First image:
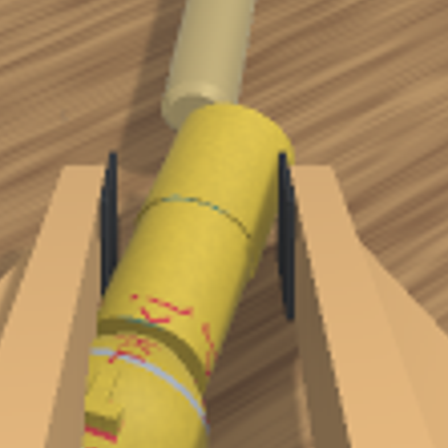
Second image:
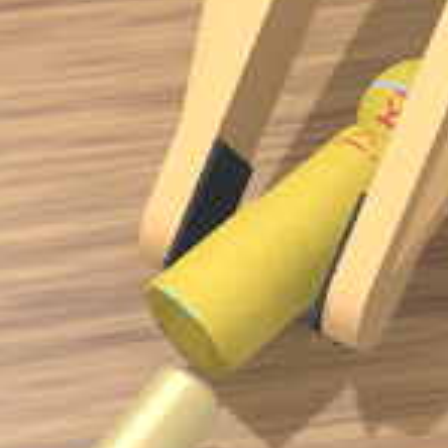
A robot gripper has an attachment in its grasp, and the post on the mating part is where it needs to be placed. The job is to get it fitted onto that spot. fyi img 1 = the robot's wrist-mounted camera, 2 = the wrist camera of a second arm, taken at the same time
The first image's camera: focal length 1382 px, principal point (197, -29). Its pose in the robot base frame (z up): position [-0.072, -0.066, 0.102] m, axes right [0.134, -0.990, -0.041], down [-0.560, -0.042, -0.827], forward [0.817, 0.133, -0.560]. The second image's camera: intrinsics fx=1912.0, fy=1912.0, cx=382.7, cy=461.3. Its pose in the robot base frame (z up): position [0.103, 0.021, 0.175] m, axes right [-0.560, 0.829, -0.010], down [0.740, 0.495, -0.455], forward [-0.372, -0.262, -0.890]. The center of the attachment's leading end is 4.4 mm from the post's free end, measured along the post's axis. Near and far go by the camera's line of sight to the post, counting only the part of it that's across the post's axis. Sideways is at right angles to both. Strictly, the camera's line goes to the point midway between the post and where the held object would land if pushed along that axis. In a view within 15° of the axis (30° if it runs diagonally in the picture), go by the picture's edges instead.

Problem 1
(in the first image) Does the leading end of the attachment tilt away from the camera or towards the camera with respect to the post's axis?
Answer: Towards

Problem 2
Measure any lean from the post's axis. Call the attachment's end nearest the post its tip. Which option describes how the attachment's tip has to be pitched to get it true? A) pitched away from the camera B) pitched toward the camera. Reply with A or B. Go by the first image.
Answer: A

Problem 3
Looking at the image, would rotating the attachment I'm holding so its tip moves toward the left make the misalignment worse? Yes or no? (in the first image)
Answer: No

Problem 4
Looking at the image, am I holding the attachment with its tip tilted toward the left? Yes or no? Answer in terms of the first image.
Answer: No

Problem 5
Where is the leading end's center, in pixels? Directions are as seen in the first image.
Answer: (237, 148)

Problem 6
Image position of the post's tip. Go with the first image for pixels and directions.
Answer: (197, 117)

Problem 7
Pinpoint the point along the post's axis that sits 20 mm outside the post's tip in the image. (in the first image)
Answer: (167, 257)

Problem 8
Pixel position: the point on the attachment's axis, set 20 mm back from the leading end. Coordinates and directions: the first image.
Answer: (174, 294)

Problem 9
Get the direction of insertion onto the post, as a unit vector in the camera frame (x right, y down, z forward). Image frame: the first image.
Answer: [0.13, -0.56, 0.82]

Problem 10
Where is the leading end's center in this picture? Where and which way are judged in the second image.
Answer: (185, 333)

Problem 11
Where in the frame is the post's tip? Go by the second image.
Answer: (196, 387)

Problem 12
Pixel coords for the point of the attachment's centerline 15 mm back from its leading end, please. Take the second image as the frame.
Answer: (291, 244)

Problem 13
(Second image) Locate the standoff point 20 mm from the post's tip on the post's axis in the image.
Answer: (311, 247)

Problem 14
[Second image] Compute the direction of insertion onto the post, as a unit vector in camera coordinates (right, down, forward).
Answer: [-0.56, 0.74, -0.37]

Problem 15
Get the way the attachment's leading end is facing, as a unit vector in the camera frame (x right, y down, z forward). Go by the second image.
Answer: [-0.70, 0.63, -0.33]

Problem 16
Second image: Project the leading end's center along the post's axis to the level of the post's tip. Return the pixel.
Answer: (158, 365)

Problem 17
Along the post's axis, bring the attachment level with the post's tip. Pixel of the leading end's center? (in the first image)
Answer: (242, 119)

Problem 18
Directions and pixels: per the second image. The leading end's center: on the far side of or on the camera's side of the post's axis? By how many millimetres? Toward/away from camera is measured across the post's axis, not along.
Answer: 1.9 mm to the far side
